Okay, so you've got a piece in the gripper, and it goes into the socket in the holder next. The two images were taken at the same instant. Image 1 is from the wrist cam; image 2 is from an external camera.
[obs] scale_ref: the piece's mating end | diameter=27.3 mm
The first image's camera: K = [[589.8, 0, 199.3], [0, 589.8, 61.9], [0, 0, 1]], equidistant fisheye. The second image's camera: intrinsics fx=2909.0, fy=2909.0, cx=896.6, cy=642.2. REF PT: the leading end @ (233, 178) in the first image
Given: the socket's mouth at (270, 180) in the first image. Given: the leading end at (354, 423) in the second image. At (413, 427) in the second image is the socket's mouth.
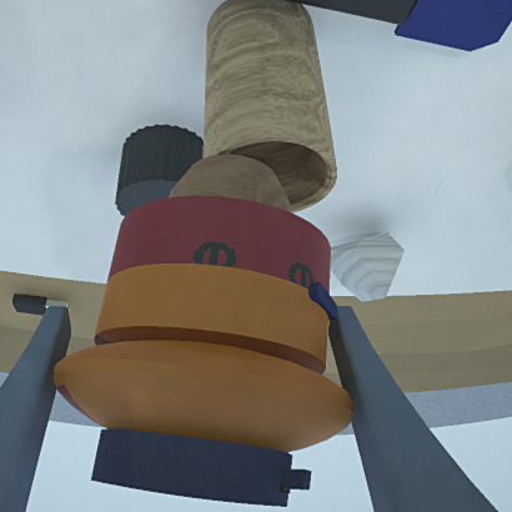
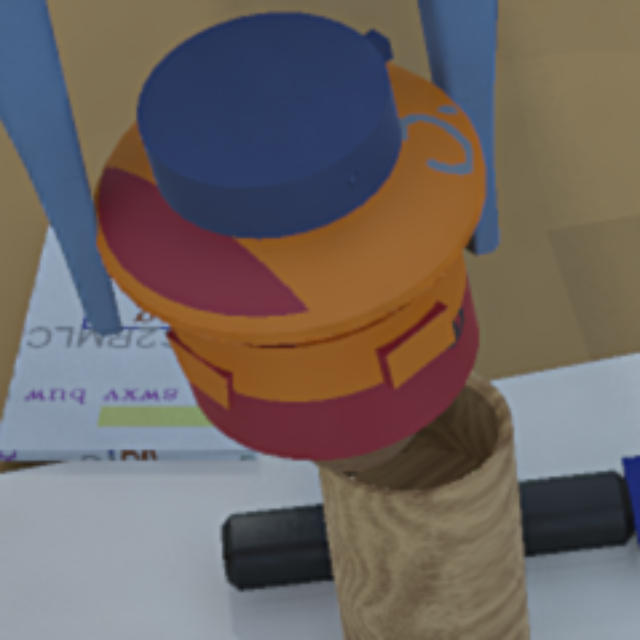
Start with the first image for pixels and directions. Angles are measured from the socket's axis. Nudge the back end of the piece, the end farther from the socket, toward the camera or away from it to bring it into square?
Toward the camera
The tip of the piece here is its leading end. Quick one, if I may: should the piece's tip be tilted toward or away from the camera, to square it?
Away
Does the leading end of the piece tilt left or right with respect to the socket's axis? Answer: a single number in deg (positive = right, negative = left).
7
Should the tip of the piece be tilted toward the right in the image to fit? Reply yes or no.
no
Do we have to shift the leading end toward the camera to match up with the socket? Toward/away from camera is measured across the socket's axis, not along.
no
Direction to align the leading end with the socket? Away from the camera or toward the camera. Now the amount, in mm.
away, 3 mm
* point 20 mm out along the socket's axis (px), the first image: (273, 254)
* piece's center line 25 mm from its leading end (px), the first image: (220, 278)
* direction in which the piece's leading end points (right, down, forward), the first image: [0.14, -0.73, 0.67]
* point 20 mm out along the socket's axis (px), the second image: (402, 333)
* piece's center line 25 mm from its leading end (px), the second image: (325, 318)
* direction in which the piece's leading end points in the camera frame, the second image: [0.03, 0.59, 0.81]
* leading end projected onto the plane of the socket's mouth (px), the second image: (355, 430)
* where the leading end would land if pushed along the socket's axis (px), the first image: (233, 173)
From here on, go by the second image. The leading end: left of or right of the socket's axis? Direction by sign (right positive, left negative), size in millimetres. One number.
-9
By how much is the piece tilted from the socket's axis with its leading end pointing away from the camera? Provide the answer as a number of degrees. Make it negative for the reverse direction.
6
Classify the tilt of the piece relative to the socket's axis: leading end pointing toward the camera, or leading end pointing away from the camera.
away
